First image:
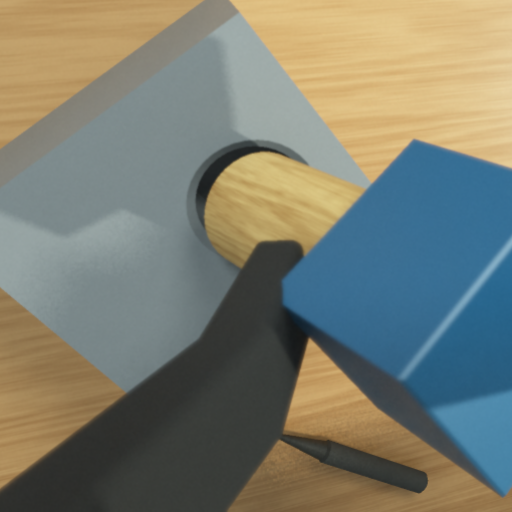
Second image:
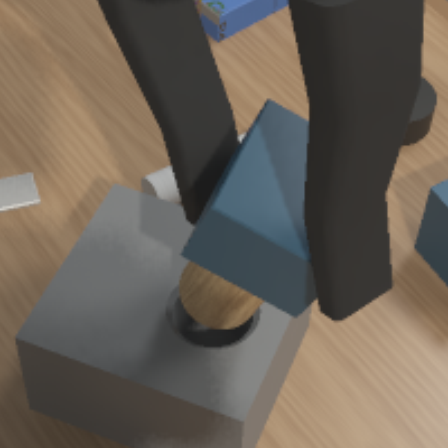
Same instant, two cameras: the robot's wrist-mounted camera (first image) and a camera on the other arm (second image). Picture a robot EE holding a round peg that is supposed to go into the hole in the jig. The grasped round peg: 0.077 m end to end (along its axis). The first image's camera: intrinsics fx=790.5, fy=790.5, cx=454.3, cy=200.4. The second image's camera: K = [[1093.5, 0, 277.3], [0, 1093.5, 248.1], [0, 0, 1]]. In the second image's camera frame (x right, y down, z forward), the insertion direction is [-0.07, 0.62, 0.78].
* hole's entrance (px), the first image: [255, 202]
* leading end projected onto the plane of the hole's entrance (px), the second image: [218, 307]
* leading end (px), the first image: [259, 209]
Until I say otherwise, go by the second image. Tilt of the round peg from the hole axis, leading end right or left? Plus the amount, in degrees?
left, 14.0°
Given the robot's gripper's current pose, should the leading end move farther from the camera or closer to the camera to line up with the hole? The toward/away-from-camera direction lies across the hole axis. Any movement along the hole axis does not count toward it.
closer
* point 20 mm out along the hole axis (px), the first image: [268, 238]
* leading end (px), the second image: [218, 290]
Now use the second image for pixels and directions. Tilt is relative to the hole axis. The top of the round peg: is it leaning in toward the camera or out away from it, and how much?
In toward the camera, 16.3 degrees
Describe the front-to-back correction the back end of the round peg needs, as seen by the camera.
Leaning away from the camera
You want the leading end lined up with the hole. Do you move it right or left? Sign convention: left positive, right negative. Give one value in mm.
1.4
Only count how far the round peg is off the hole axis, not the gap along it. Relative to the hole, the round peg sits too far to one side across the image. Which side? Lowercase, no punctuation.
right
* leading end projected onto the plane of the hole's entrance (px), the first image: [254, 195]
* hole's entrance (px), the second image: [213, 309]
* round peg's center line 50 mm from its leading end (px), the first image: [411, 286]
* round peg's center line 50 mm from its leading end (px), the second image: [269, 227]
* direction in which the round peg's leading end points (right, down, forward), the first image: [-0.67, -0.25, 0.70]
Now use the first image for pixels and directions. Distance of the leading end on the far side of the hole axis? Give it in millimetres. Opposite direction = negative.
-1.7
